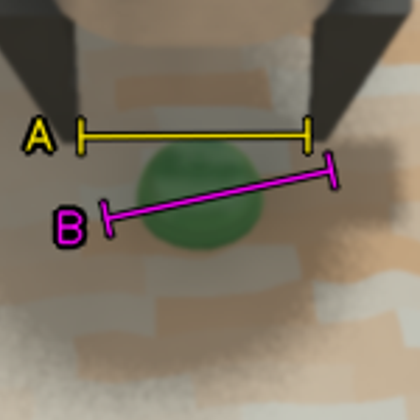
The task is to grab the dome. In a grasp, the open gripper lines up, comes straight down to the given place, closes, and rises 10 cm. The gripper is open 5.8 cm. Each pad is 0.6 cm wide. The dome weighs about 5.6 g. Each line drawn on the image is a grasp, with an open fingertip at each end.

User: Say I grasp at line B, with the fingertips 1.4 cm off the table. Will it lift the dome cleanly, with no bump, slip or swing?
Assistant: No
